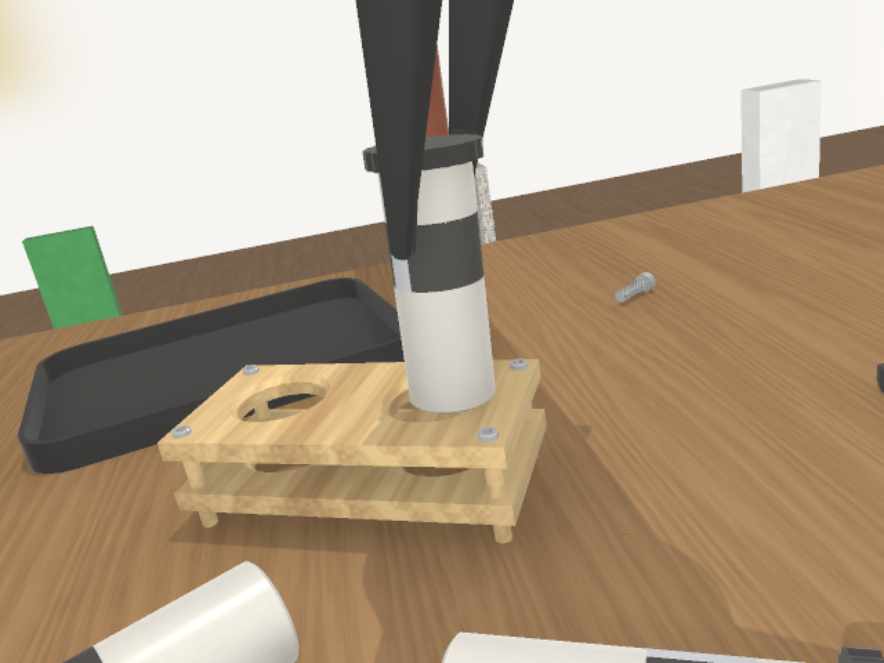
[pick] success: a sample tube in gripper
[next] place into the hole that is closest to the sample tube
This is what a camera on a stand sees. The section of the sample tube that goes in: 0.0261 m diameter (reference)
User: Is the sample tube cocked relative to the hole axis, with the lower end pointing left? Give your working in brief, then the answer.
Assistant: Lower end at (453, 396)
50 mm back along its center line: (433, 235)
If it were straight, that would be at (426, 237)
The difference has a component of 7.2 px right
At about 3.56 px/mm, that's 7.2 / 3.56 = 2.0 mm
Its back end leans asin(2.0 / 50) = 2° that way, so its lower end points left
So: yes

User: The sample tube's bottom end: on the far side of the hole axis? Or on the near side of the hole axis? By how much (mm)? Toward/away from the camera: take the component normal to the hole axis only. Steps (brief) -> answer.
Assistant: Lower end at (453, 396), hole at (435, 395)
Gap along the axis ≈ 0.8 mm
Pushed straight in, it lands at (453, 398)
Its miss has a component of 6.1 px to the near side
Scale that way ≈ 1.45 px/mm
Offset = 6.1 / 1.45 = 4.2 mm
So: 4.2 mm to the near side

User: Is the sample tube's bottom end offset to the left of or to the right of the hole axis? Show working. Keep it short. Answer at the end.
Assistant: Lower end at (453, 396), hole at (435, 395)
Gap along the axis ≈ 0.8 mm
Pushed straight in, it lands at (453, 398)
Its miss has a component of 17.3 px right
Scale that way ≈ 3.27 px/mm
Offset = 17.3 / 3.27 = 5.3 mm
So: right

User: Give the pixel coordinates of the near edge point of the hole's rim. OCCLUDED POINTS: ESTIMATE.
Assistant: (438, 417)

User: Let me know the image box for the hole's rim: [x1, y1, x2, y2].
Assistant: [388, 374, 482, 418]

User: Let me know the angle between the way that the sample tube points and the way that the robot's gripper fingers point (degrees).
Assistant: 13

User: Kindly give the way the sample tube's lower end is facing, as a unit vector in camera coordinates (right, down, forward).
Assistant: [0.12, 0.94, 0.33]

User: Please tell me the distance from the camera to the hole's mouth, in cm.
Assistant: 24.0 cm

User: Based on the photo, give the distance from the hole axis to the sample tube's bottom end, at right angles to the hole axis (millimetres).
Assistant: 6.8
